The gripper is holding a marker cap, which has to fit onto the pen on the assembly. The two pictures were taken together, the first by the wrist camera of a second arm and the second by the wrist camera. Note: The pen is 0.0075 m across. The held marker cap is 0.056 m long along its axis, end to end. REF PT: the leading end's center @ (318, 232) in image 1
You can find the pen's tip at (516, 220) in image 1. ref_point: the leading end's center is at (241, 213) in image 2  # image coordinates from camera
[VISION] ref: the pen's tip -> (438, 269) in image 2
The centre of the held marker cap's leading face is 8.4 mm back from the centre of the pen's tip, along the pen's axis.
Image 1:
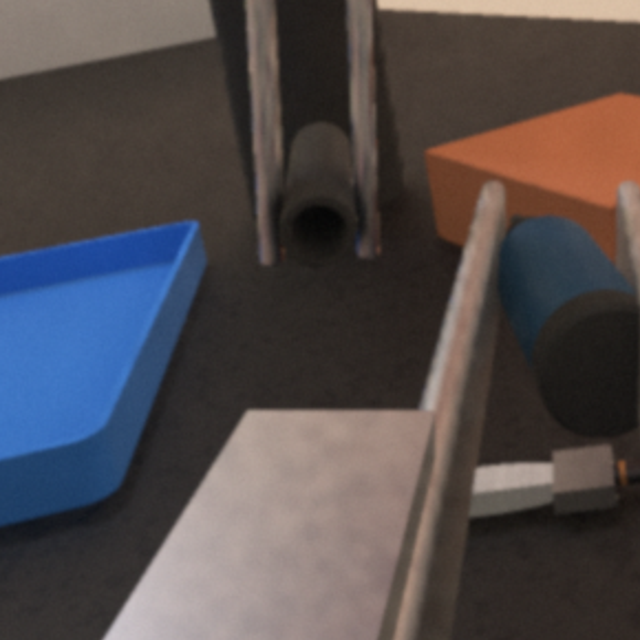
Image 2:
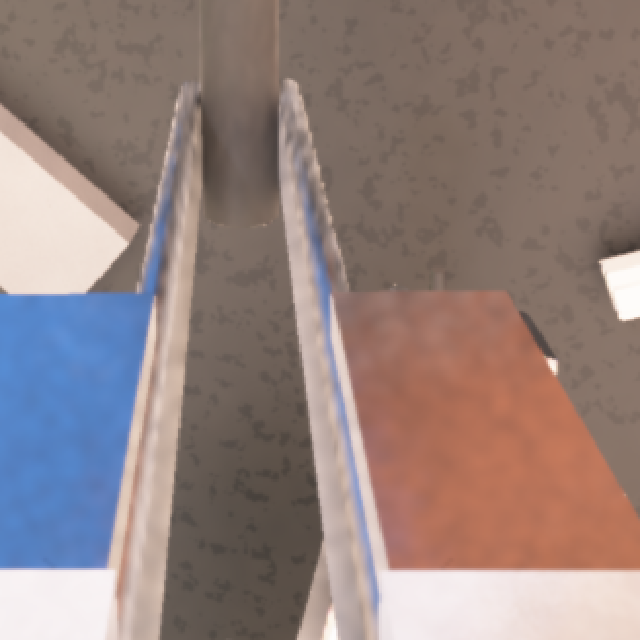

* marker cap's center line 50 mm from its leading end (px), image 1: (320, 156)
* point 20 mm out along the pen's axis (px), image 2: (441, 144)
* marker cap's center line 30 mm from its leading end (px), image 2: (238, 23)
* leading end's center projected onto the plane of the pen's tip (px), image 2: (241, 264)
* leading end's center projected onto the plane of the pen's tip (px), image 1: (318, 249)
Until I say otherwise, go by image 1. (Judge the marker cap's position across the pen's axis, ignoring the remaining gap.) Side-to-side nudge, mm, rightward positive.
29.9 mm
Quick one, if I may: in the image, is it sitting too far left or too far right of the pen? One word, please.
left
